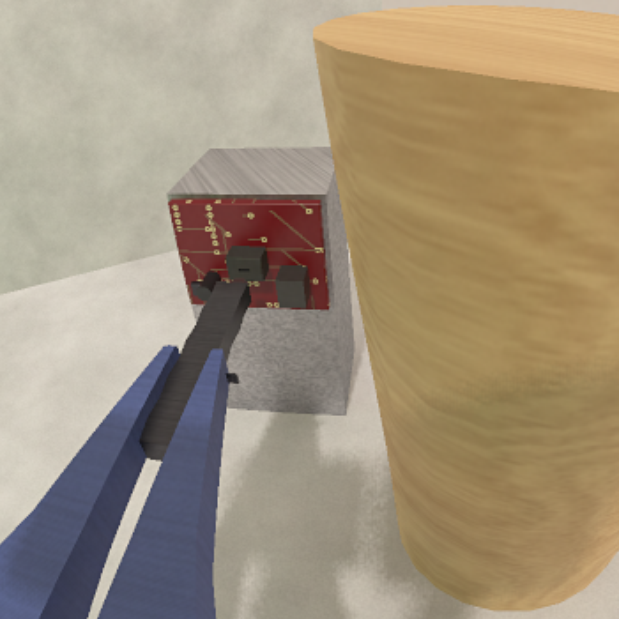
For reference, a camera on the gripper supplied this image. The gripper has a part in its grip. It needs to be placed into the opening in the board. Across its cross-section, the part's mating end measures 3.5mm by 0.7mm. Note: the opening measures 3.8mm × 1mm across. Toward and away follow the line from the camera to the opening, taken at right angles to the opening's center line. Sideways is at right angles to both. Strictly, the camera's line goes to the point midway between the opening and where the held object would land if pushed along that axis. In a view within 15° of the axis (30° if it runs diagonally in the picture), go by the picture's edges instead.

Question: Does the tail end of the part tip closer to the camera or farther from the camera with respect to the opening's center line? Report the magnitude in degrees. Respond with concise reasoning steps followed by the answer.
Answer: If it were straight, the part would be seen about 38° from end-on
It's seen about 38° from end-on
Its tail end leans 38 - 38 = 0°
So: 0 deg

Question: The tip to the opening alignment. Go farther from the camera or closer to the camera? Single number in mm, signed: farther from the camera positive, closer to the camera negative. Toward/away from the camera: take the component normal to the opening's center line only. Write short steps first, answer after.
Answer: Tip at (239, 279), opening at (244, 270)
Gap along the axis ≈ 4.7 mm
Pushed straight in, it lands at (244, 270)
Its miss has a component of 0.0 px farther from the camera
Scale that way ≈ 2.76 px/mm
Offset = 0.0 / 2.76 = 0.0 mm
So: 0.0
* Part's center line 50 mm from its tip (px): (180, 410)
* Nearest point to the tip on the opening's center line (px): (239, 279)
